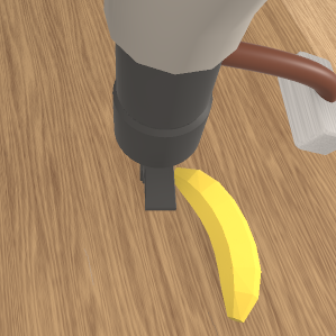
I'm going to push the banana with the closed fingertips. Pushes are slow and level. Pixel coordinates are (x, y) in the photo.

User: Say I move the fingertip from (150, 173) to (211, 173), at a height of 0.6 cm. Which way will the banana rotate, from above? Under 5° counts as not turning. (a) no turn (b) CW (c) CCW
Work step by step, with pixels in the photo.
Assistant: In the photo, it goes mostly right.
The center of mass is at (222, 230).
The push's line passes above the center of mass.
Pushing right, above the center of mass, turns it clockwise.
Answer: b
